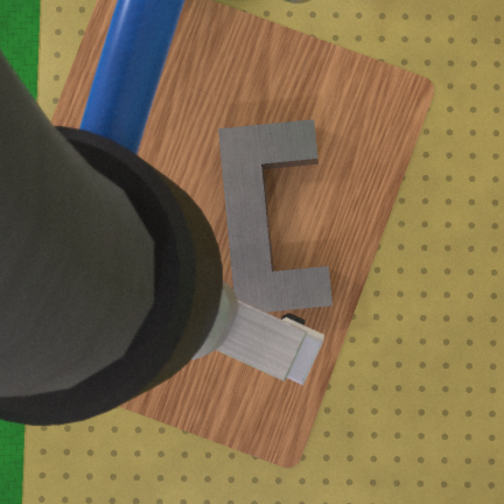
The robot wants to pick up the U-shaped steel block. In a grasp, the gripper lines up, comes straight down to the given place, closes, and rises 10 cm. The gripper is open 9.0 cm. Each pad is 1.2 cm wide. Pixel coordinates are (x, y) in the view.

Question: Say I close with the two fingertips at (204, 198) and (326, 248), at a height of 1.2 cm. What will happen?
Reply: It swings in the fingers, since they grip too far from its center of mass.
